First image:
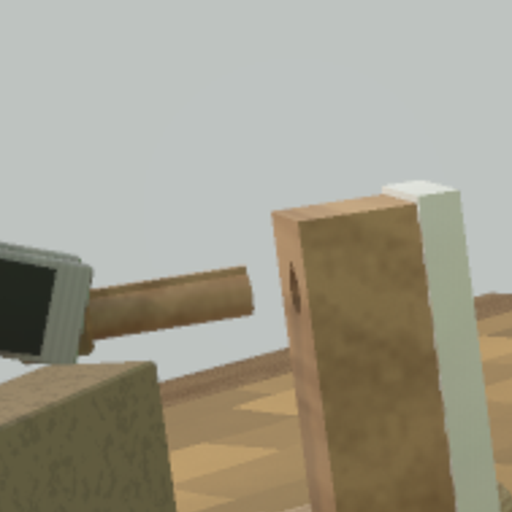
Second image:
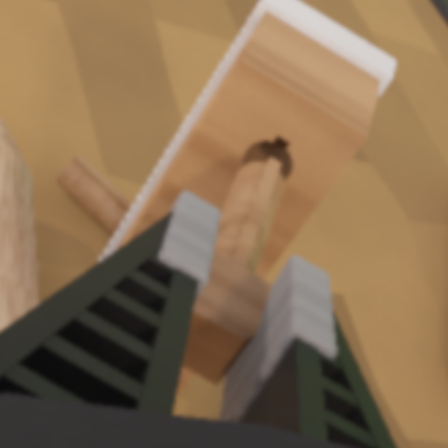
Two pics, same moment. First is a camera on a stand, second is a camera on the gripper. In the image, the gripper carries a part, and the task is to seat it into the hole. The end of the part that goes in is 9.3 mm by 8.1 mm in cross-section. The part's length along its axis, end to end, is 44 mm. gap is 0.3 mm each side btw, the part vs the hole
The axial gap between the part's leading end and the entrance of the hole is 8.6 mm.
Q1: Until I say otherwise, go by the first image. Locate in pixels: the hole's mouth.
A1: (295, 291)
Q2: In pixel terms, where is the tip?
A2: (248, 293)
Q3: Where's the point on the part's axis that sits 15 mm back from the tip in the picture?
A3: (168, 306)
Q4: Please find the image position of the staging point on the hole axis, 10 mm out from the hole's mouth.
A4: (242, 300)
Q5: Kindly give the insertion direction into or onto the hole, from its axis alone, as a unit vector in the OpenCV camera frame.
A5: [0.97, -0.15, 0.19]
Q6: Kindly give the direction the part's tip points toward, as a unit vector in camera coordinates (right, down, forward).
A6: [0.97, -0.15, 0.19]
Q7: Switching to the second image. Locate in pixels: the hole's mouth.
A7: (267, 163)
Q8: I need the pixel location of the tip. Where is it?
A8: (260, 183)
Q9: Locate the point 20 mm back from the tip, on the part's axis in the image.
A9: (235, 249)
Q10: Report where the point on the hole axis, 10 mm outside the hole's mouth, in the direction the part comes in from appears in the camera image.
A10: (256, 192)
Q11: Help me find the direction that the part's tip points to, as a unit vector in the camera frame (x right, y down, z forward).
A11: [0.17, -0.44, 0.88]
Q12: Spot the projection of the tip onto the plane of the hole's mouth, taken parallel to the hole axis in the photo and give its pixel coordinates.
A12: (269, 158)
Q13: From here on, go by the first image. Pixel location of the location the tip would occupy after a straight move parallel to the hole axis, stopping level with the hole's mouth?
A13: (294, 286)
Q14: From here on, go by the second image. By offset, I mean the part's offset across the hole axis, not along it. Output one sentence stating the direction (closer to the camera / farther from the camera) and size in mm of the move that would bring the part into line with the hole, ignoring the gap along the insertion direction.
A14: Move it 1 mm farther from the camera.
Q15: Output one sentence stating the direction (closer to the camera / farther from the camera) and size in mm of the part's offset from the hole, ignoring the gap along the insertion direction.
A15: The part is 1 mm closer to the camera.
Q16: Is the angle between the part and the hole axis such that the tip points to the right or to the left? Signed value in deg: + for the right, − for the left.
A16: 0
